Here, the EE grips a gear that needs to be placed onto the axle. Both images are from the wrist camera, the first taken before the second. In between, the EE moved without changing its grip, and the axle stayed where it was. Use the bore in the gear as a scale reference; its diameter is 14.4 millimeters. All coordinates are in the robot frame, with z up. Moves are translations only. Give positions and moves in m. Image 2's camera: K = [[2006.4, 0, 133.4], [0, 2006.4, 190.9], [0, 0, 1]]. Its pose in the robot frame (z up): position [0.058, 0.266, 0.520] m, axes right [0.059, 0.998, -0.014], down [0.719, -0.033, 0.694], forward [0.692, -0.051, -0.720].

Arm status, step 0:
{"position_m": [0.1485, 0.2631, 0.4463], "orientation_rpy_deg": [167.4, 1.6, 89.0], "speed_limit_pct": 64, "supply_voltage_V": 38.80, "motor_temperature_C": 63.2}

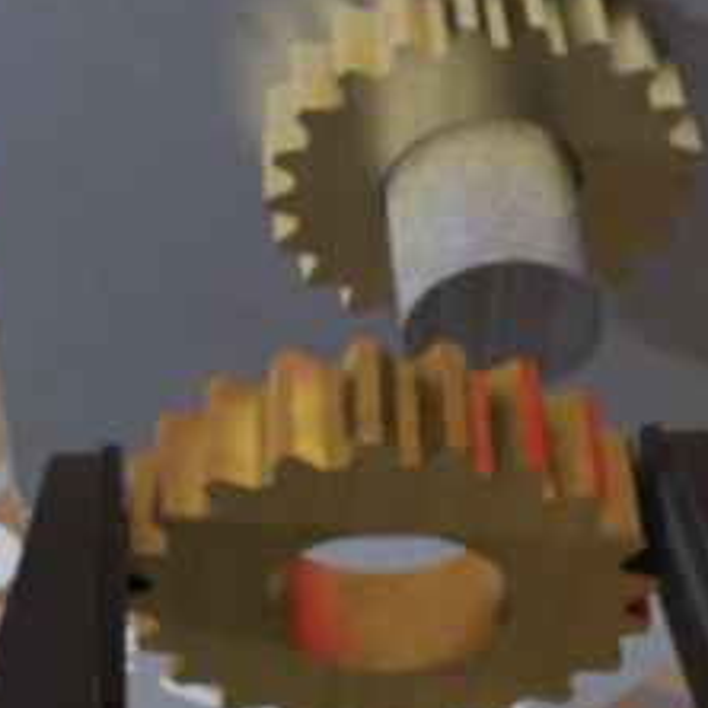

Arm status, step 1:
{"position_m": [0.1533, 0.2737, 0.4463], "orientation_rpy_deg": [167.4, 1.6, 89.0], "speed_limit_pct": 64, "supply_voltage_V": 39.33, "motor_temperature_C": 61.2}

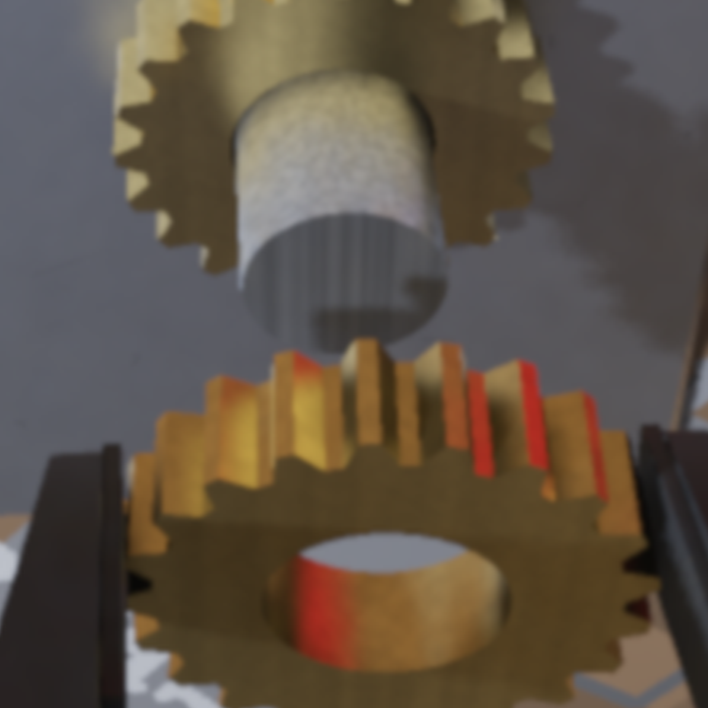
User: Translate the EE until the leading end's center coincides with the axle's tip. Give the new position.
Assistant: [0.1514, 0.2725, 0.4300]
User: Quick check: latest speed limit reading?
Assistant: 64%
